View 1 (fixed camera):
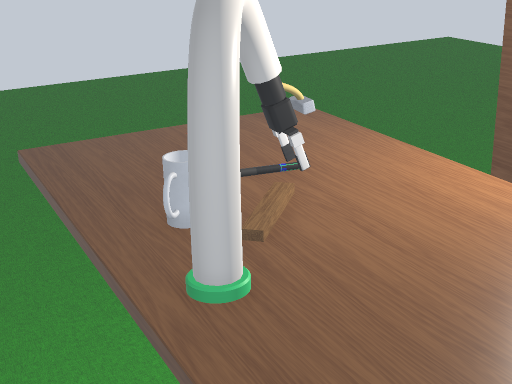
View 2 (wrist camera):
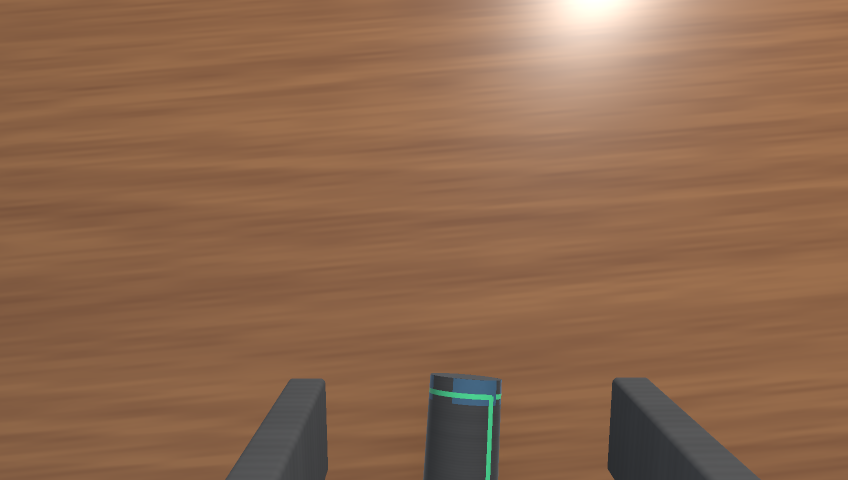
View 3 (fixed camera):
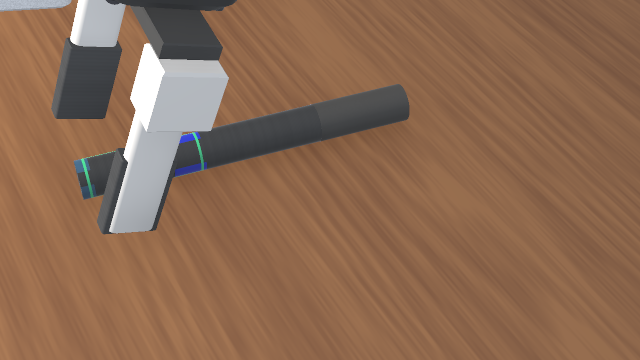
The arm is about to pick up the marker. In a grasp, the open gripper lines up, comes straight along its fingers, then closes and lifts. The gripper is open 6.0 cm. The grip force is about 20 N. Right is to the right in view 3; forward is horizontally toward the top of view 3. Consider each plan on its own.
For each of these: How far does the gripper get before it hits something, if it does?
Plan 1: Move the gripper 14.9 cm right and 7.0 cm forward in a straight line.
All the way
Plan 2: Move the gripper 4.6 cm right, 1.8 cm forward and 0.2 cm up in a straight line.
All the way
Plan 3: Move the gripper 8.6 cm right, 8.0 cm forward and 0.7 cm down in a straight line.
About 5.5 cm
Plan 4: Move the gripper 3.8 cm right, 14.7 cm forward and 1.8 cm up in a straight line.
About 2.7 cm
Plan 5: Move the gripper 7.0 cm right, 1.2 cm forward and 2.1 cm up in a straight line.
All the way
